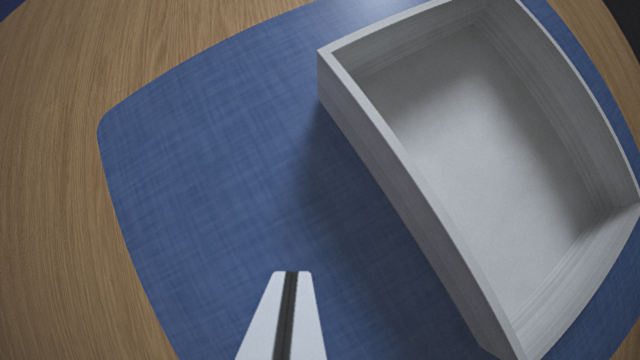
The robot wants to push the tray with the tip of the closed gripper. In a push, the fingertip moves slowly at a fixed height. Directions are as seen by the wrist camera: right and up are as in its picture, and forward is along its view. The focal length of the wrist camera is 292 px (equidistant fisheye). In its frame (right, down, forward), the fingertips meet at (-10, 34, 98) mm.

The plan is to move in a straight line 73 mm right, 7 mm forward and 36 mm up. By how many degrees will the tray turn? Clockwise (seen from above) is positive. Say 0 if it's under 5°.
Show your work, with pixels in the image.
The push goes from (292, 276) to (478, 174).
In the image, it goes mostly right.
The center of mass is at (505, 154). Projected to the push's height, it's at (531, 140).
The push's line passes through the center of mass.
Pushing right, through the center of mass, slides it with almost no turn.
Answer: 0
